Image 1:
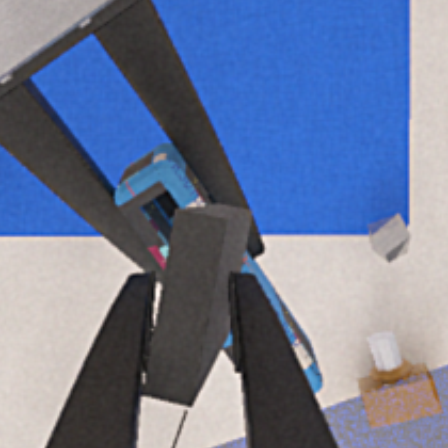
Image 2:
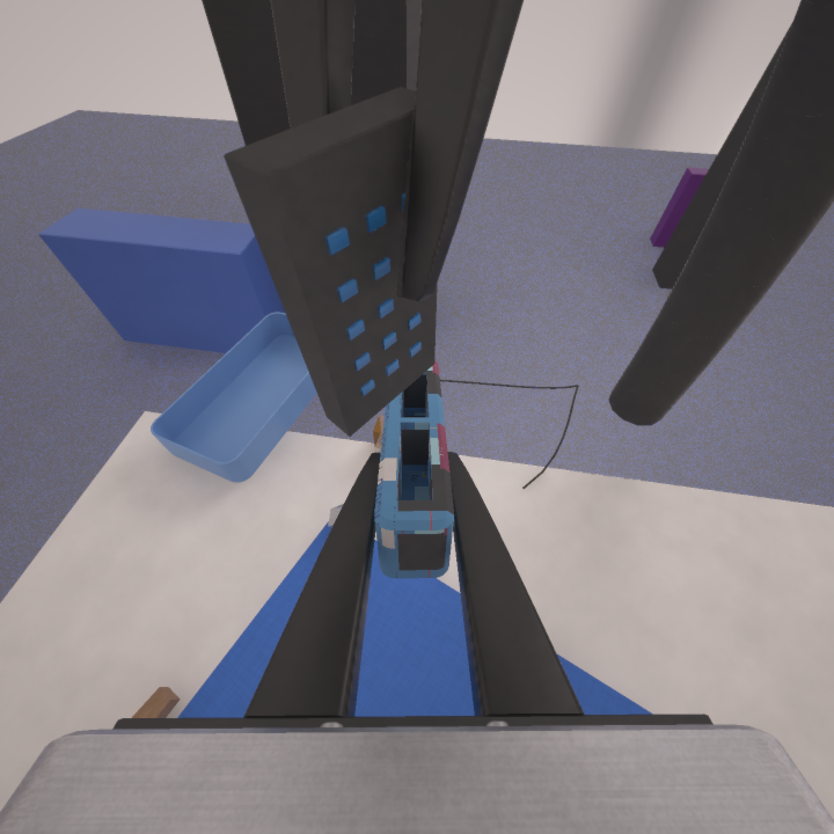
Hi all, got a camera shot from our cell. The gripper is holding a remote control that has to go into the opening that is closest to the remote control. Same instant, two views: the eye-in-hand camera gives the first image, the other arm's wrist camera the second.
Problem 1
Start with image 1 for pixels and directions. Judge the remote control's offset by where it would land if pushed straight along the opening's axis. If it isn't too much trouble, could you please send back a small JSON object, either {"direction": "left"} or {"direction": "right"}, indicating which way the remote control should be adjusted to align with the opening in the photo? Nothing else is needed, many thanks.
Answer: {"direction": "left"}
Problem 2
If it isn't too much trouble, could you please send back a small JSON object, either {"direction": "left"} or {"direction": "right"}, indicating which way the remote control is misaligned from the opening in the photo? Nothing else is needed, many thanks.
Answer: {"direction": "right"}
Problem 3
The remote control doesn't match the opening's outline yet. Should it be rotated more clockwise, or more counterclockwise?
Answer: It should be rotated more counterclockwise.
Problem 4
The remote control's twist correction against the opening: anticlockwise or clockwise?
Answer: The twist correction is anticlockwise.
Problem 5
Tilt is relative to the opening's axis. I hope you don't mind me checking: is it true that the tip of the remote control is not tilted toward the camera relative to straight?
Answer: Yes
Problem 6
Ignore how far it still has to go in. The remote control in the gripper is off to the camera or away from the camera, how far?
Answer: To the camera, 1.0 mm.
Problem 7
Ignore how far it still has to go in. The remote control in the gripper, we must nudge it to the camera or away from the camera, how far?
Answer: Away from the camera, 1.0 mm.
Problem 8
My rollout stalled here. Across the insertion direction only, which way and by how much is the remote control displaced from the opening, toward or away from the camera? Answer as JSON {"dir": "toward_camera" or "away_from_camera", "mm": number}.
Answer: {"dir": "toward_camera", "mm": 1.0}
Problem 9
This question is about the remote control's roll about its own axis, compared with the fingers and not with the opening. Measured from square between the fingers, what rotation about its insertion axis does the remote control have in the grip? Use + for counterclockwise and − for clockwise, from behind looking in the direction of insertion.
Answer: -11°
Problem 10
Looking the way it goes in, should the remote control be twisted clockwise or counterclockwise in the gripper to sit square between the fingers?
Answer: It should be twisted counterclockwise in the gripper.
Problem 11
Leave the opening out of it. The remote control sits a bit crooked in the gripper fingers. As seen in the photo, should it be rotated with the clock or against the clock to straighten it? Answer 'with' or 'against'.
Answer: against
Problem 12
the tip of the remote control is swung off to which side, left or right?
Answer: right
